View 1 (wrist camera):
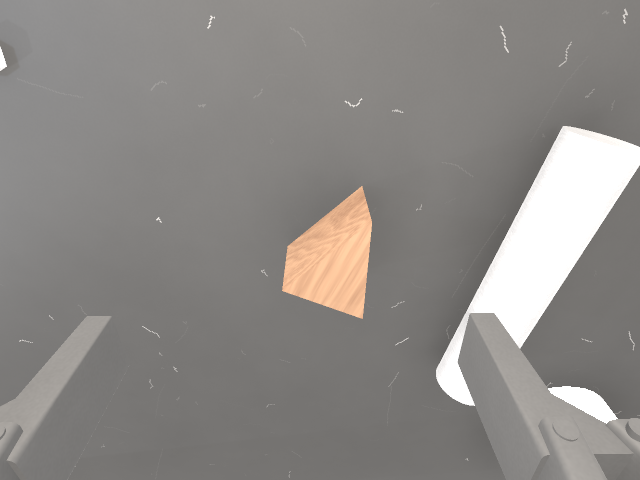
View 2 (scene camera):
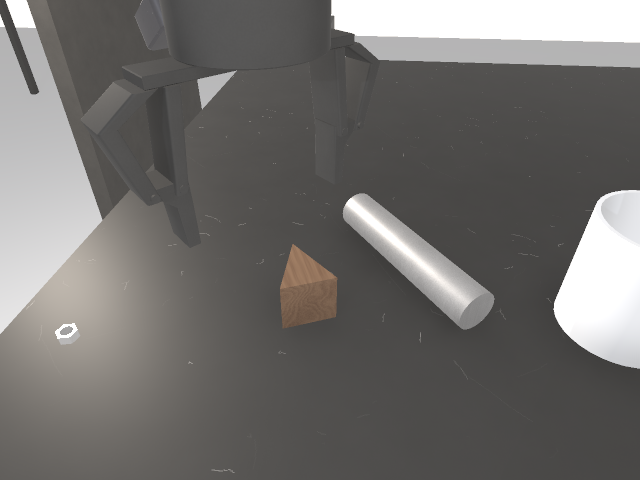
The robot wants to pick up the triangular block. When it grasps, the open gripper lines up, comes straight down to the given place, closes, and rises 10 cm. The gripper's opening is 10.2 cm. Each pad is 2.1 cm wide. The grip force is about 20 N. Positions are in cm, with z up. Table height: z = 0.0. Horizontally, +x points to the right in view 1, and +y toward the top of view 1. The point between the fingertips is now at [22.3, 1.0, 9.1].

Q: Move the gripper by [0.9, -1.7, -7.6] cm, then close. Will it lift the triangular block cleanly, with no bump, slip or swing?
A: Yes.

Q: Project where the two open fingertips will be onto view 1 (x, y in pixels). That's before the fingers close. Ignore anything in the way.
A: [216, 253] and [423, 252]

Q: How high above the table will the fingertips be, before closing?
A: 1.5 cm
